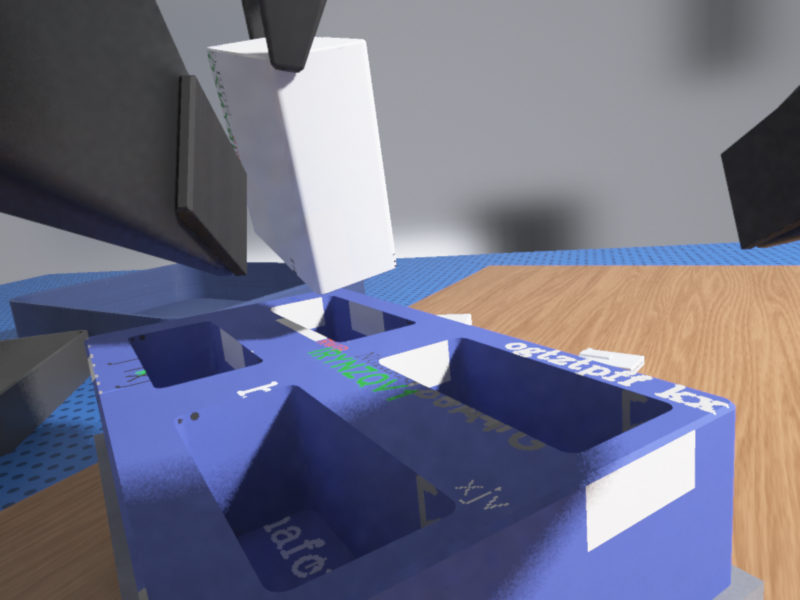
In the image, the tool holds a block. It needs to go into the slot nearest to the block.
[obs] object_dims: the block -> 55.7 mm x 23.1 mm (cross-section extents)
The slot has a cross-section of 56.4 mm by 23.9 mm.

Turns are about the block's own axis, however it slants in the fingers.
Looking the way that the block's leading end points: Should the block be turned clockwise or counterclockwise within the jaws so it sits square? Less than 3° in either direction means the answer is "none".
Clockwise
